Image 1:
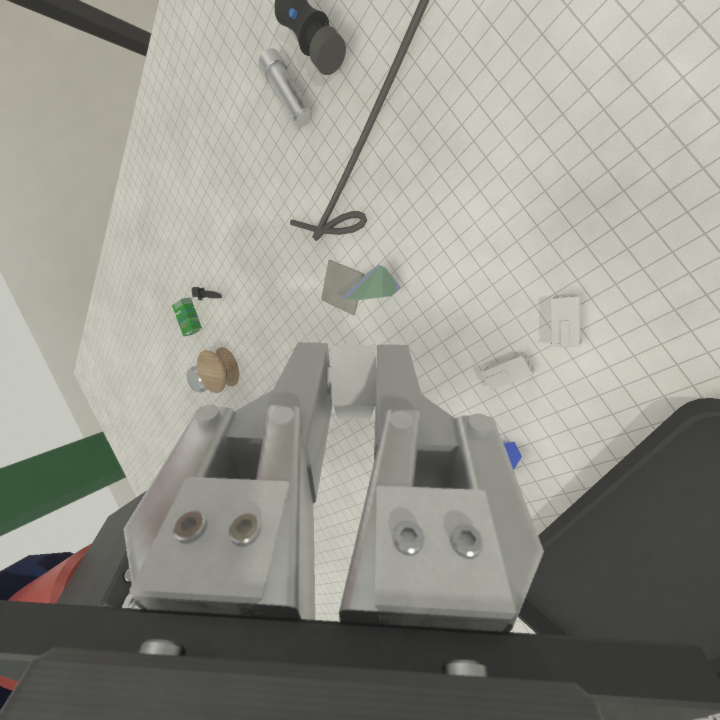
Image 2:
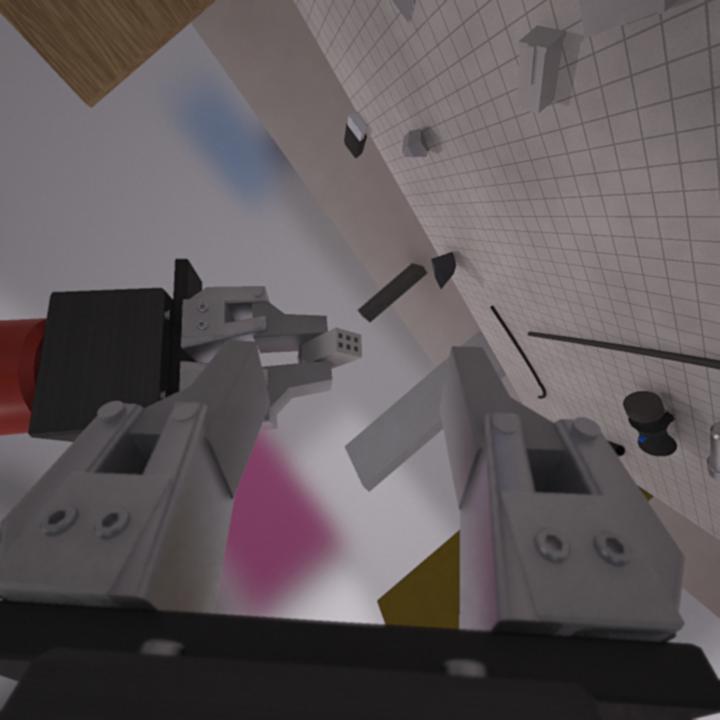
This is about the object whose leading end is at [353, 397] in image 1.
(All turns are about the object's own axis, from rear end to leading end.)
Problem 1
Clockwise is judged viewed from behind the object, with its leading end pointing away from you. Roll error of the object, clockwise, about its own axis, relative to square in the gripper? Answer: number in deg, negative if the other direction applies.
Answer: -4.0
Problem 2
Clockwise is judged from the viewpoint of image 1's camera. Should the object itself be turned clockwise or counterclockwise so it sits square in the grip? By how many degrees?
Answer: Clockwise, 4.0°
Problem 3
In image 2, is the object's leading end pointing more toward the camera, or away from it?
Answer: Toward
